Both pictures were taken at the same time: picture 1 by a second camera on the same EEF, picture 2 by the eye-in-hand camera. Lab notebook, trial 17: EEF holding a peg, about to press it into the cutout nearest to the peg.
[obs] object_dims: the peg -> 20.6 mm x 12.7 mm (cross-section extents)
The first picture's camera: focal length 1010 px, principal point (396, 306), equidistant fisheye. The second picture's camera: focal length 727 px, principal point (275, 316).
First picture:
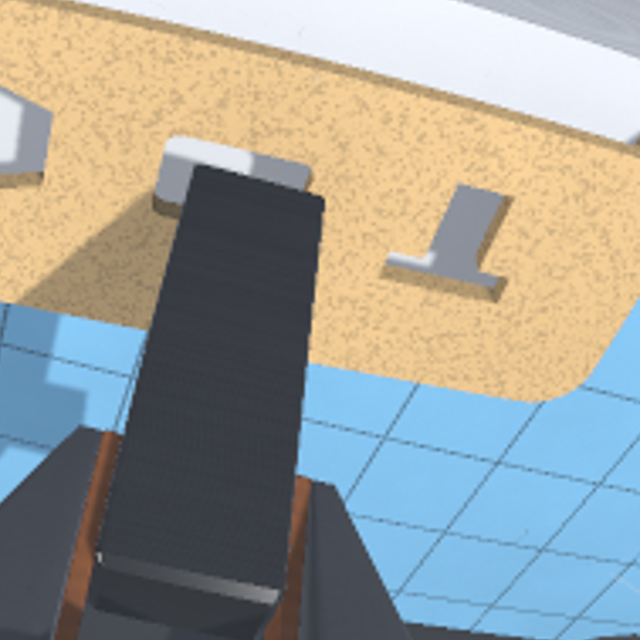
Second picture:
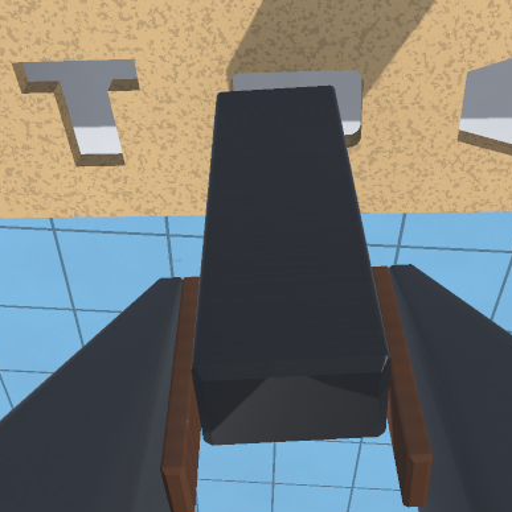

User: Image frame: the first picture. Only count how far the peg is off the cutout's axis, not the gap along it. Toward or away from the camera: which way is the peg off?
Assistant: Away from the camera
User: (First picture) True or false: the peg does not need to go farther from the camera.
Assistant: True
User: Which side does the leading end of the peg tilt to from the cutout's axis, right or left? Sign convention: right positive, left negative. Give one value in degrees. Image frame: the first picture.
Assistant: +5
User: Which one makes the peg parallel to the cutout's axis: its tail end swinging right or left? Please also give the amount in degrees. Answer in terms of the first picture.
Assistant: Right, 5 deg
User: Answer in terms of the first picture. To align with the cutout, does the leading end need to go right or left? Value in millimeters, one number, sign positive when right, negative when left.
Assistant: -3.4
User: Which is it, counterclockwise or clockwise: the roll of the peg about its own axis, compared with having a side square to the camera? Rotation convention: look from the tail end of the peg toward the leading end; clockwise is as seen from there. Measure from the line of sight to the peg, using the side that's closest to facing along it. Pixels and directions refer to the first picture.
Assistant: Clockwise
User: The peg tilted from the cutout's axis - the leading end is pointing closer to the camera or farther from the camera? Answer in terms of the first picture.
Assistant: Closer
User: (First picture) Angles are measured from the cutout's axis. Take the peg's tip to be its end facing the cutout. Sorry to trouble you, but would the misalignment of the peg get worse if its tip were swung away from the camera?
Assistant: No
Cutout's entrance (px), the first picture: (231, 190)
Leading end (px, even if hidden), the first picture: (252, 205)
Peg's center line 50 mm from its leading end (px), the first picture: (203, 465)
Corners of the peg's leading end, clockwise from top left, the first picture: (201, 163), (319, 195), (300, 244), (187, 214)
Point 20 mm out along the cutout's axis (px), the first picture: (225, 269)
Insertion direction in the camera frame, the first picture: [-0.08, -0.65, 0.75]
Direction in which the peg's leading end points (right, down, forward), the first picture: [0.02, -0.70, 0.71]
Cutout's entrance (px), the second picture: (297, 111)
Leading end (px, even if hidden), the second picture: (277, 119)
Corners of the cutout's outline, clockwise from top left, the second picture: (228, 73), (363, 69), (360, 147), (236, 149)
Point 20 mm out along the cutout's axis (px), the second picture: (293, 175)
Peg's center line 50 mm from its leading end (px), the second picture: (286, 295)
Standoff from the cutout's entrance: 2.7 mm
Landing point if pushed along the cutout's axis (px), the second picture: (277, 111)
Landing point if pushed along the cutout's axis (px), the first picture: (252, 195)
